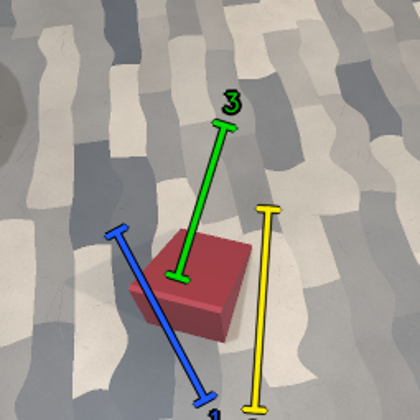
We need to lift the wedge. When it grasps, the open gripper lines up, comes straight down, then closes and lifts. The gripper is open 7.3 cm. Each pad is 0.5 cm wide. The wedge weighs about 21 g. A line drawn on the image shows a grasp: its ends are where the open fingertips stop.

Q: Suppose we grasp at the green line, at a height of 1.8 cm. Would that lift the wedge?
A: No.
